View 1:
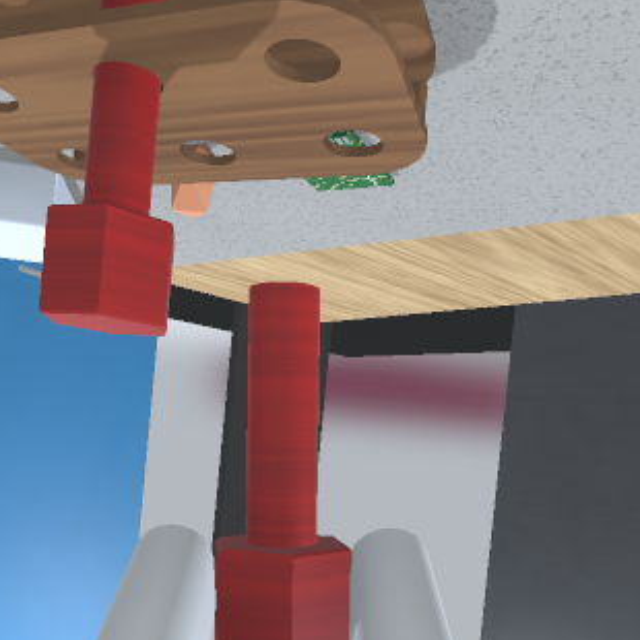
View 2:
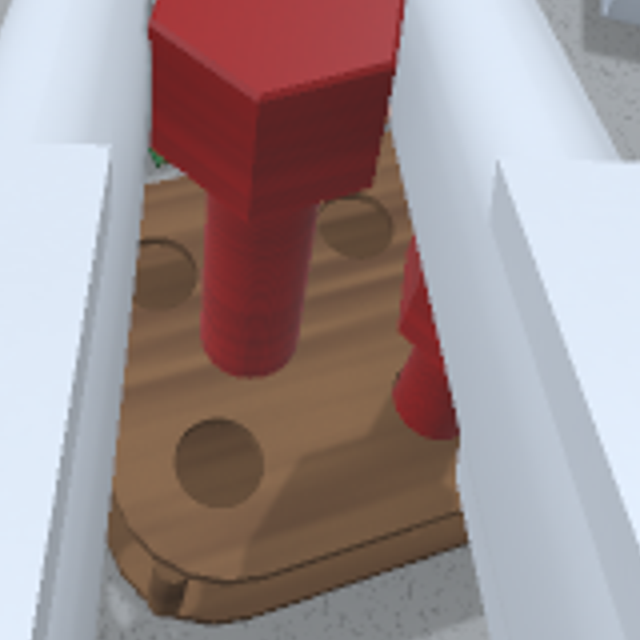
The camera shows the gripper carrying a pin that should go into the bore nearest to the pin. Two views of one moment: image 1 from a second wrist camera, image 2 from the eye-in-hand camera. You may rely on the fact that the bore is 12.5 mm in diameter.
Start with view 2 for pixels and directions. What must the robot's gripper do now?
Swing the pin's rear end 5 deg right, pivoting on its leading end. Move the pin 0.7 mm right. Then guide it straight in.
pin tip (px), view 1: [284, 289]
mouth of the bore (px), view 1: [302, 61]
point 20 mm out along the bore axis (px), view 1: [290, 186]
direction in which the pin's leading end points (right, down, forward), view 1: [0.01, -1.00, -0.03]
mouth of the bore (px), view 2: [219, 462]
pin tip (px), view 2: [249, 332]
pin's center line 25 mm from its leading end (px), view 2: [261, 213]
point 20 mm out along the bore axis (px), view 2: [237, 396]
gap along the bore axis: 36.6 mm
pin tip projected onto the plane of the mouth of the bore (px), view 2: [214, 462]
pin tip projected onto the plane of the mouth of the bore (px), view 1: [306, 62]
